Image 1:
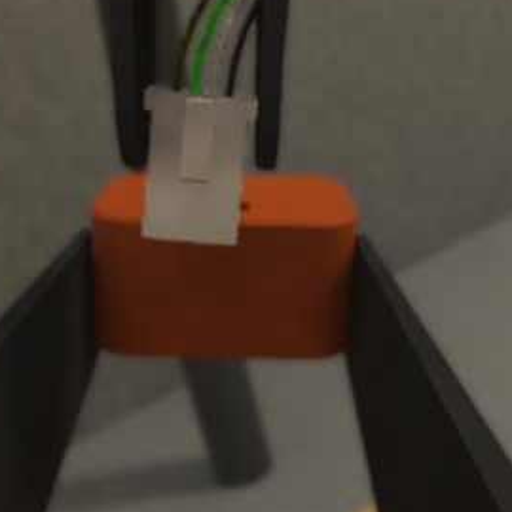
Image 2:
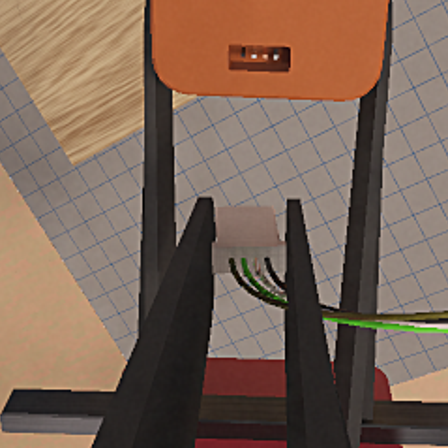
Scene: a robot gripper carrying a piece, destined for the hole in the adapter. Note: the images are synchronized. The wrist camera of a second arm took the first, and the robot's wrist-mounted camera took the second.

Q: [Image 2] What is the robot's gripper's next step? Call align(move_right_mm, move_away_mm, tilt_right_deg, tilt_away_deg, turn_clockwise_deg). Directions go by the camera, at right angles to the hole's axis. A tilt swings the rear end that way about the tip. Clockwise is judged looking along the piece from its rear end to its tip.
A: align(0.1, -29.2, -5, 0, 1)

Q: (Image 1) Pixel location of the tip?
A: (189, 237)

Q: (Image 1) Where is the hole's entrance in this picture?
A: (214, 205)

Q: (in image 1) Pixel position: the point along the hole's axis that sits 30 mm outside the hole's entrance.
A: (216, 10)

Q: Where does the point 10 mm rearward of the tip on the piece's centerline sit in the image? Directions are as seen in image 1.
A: (197, 156)

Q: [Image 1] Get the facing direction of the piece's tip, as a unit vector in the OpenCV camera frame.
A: [-0.10, 0.95, 0.29]

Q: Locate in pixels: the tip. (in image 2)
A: (244, 216)

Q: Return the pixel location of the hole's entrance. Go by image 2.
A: (259, 58)

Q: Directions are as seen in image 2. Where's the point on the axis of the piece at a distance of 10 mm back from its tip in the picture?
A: (247, 240)

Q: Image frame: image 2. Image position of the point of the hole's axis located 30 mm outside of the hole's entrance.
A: (255, 108)

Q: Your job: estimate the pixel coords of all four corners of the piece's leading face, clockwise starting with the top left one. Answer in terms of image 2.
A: (215, 206), (273, 205), (273, 226), (215, 227)

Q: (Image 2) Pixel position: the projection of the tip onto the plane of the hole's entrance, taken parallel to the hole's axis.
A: (245, 206)

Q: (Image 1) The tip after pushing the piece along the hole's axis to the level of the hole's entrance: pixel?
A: (189, 273)
